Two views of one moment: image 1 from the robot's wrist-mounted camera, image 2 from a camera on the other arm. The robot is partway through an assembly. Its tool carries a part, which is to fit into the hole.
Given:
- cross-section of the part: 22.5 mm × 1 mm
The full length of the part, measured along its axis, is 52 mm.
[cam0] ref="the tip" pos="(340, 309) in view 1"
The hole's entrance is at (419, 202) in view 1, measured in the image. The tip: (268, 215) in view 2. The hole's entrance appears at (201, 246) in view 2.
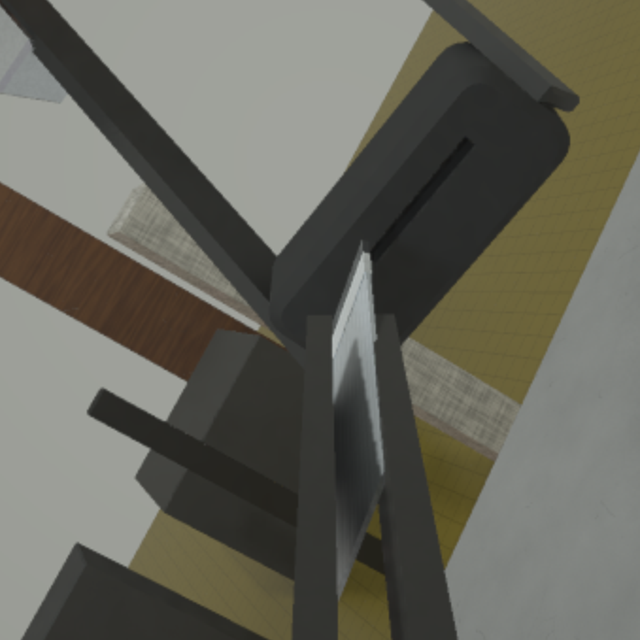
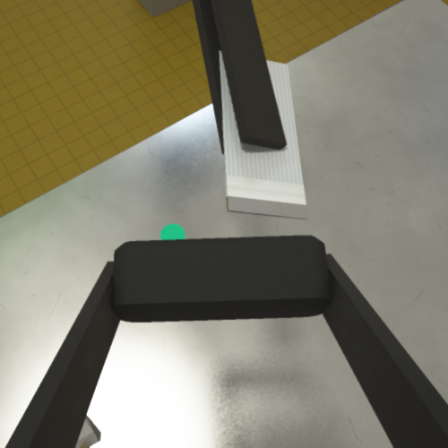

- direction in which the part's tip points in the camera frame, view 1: [0.00, -0.35, 0.94]
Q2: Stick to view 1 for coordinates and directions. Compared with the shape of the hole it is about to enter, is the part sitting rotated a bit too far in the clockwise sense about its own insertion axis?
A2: No
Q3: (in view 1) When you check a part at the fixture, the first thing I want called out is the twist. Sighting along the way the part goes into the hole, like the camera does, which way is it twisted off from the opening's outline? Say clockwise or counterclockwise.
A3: counterclockwise
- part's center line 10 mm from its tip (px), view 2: (265, 180)
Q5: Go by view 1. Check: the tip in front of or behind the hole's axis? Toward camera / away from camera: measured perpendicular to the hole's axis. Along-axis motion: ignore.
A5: behind
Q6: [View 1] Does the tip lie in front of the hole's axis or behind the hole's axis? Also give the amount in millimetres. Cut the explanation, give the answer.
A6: 11.8 mm behind
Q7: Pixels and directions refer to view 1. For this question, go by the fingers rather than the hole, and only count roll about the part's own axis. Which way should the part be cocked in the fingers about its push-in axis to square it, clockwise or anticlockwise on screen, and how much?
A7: anticlockwise, 18°
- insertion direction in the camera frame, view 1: [0.00, -0.35, 0.94]
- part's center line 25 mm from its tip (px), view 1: (344, 407)
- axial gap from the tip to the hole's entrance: 7.5 mm
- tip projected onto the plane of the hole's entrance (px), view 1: (340, 285)
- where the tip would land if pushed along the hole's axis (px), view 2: (271, 242)
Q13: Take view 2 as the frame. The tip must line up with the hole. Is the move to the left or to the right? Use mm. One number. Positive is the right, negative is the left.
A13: -17.6
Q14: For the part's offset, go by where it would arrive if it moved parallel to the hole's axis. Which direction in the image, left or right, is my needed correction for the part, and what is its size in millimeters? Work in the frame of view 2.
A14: Left, 17.6 mm
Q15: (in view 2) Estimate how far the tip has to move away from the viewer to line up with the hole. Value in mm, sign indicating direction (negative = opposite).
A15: 0.2
